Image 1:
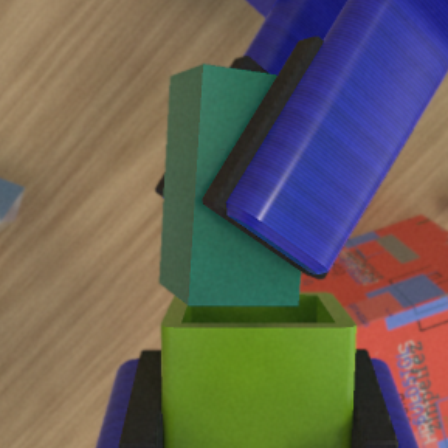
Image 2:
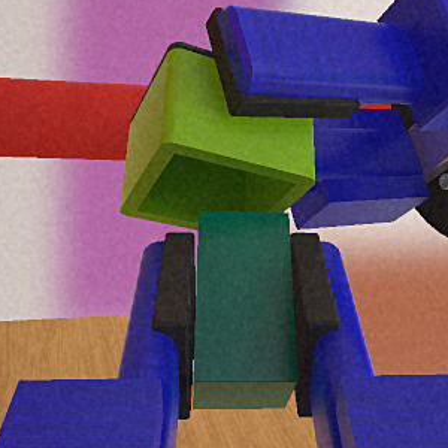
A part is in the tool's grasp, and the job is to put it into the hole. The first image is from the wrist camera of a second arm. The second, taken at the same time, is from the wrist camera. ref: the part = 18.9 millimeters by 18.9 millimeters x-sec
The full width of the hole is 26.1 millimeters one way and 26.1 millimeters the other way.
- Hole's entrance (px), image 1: (256,307)
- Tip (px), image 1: (225,294)
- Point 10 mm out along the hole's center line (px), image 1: (257,254)
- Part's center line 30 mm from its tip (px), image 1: (238,115)
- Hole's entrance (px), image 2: (213,197)
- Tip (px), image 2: (240,233)
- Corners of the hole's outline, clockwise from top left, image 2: (174,153), (297,183), (244,233), (136,210)
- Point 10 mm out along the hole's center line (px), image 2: (211,240)
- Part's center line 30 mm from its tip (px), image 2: (242,366)
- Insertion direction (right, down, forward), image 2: [0.00, -0.89, 0.46]
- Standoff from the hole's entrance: 4.1 mm
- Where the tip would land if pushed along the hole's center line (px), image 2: (241,217)
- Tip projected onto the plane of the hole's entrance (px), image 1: (225,317)
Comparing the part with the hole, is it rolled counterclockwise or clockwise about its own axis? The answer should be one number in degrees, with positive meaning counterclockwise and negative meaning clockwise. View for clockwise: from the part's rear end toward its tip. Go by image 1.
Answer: 20
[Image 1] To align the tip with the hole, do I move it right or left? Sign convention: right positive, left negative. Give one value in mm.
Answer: 5.6
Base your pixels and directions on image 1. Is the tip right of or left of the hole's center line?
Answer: Left
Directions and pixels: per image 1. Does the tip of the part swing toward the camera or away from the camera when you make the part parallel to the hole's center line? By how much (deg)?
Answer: 0°
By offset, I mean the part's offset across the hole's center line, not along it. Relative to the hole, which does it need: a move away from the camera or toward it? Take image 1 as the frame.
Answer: away
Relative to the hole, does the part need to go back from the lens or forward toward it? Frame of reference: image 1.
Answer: Back from the lens, 9.0 mm.
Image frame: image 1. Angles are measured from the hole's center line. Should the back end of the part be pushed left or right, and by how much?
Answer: Left, 4°
